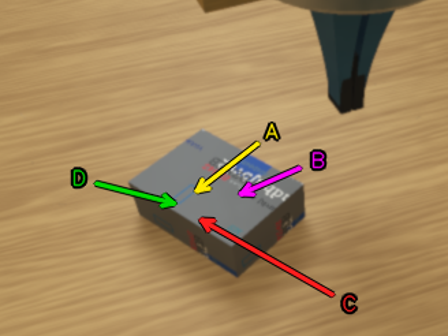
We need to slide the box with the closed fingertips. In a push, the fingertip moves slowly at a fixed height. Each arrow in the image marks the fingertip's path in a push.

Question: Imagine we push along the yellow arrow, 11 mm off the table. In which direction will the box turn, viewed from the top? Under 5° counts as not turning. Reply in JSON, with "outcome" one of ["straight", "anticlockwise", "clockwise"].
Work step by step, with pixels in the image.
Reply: The push goes from (257, 143) to (197, 190).
In the image, it goes mostly left.
The center of mass is at (219, 199).
The push's line passes above the center of mass.
Pushing left, above the center of mass, turns it counterclockwise.
Answer: {"outcome": "anticlockwise"}
